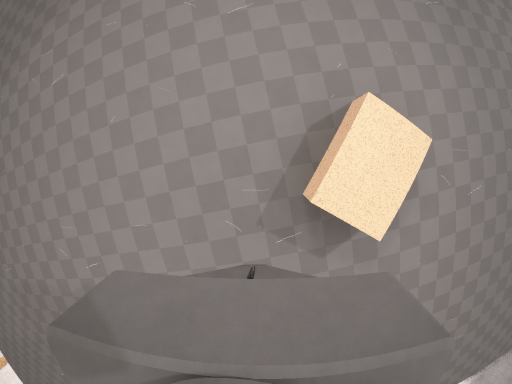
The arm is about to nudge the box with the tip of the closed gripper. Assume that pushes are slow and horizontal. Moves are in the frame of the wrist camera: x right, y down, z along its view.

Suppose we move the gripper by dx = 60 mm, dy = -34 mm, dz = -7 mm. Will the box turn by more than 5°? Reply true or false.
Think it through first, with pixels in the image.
The push goes from (254, 268) to (358, 212).
In the image, it goes mostly right.
The center of mass is at (368, 166). Projected to the push's height, it's at (372, 167).
The push's line passes below the center of mass.
Pushing right, below the center of mass, turns it counterclockwise.
Answer: true

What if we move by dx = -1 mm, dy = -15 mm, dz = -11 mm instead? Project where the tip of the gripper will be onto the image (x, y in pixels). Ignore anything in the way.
(252, 248)
